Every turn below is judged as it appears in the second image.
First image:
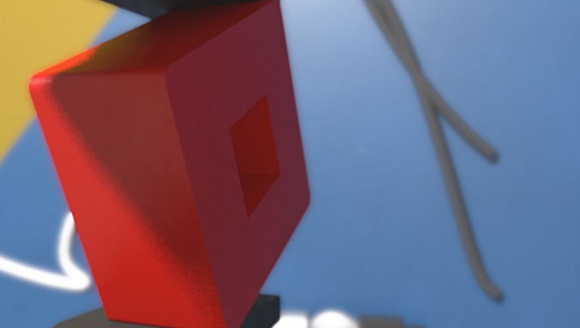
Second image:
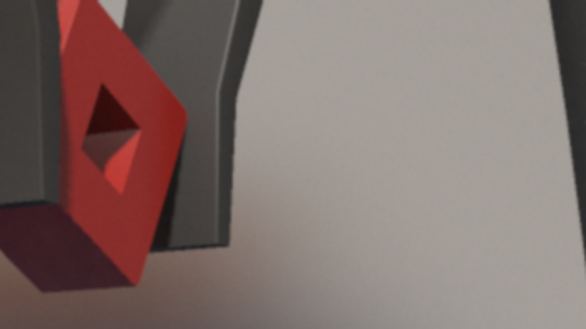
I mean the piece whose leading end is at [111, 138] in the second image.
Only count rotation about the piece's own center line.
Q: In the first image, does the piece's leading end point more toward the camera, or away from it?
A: Away
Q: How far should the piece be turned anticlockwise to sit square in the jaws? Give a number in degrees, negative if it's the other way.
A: +25
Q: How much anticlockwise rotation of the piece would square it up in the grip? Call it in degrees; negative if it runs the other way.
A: +25
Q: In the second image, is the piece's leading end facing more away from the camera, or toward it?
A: Toward
